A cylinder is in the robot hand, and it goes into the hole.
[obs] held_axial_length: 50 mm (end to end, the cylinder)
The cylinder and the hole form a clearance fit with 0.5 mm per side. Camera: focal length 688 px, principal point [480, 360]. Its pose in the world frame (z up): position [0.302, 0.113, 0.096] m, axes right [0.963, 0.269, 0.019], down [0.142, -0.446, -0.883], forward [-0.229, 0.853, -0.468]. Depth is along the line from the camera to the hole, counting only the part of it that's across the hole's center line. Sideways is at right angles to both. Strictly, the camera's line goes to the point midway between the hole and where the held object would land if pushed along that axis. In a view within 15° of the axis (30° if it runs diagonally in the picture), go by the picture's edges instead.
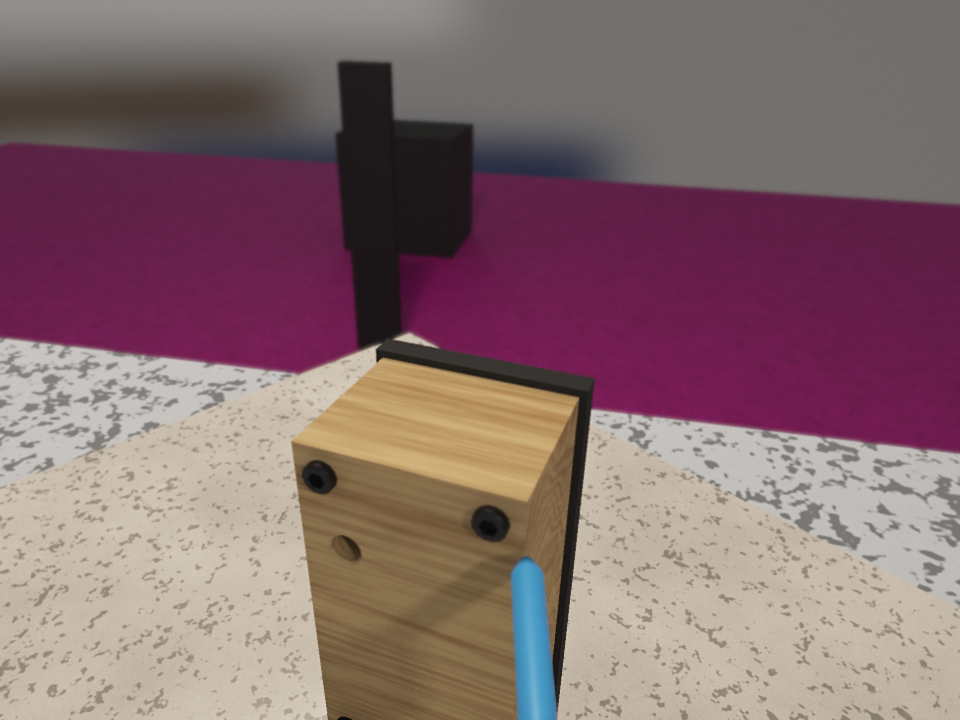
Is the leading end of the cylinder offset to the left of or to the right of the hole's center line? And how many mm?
26 mm right
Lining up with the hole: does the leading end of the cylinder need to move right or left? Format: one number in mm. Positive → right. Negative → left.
-26
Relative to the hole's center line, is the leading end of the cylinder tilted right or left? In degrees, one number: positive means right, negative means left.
-22
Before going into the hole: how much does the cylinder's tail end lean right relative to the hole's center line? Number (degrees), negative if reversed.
22
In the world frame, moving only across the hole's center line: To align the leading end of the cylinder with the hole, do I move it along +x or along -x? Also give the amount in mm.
34 mm -x
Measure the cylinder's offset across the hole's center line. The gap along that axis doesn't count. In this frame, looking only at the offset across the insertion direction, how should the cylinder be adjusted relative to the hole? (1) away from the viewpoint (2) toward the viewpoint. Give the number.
1
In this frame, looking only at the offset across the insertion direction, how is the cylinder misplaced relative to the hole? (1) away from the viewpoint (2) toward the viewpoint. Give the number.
2
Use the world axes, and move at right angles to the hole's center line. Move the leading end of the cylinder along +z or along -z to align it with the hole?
-z
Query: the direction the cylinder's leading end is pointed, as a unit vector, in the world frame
[-0.27, 0.96, 0.10]
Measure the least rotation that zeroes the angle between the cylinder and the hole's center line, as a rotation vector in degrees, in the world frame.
[-6, 1, -21]
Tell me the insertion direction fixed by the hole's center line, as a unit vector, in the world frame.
[0.09, 1.00, 0.00]
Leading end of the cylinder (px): [526, 560]
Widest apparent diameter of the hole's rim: 33 px
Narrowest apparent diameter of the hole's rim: 21 px
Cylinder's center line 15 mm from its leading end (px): [532, 647]
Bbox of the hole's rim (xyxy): [330, 536, 359, 563]
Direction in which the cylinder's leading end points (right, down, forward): [0.00, -0.56, 0.83]
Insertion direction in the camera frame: [0.36, -0.43, 0.83]
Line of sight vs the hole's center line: 53°
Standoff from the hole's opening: 2 mm
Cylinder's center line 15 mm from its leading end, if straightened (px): [493, 633]
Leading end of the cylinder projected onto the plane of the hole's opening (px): [529, 553]
